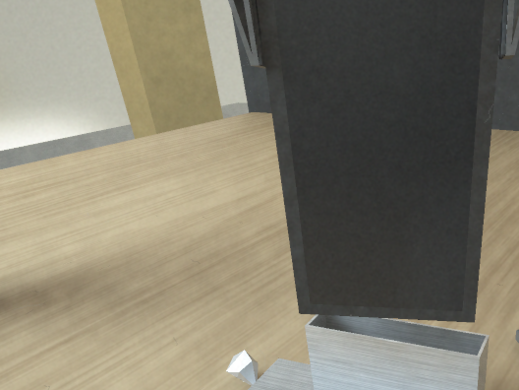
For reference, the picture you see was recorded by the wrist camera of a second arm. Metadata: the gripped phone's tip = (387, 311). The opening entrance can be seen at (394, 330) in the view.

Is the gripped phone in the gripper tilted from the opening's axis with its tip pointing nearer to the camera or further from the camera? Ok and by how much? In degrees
1 degree further
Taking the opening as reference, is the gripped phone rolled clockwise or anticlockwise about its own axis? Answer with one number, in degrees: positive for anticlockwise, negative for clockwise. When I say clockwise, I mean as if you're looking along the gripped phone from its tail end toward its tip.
+14
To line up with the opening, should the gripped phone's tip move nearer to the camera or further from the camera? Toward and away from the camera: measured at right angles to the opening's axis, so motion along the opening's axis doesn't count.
Further
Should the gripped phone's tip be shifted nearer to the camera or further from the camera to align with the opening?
Further
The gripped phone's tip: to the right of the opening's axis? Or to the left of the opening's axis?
Left
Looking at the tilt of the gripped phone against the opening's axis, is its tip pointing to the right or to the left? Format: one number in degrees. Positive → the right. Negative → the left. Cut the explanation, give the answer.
-1
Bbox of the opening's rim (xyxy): [308, 308, 485, 355]
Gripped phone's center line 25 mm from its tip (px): (385, 255)
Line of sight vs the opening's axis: 59 degrees
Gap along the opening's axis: 12.5 mm
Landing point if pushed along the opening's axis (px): (388, 337)
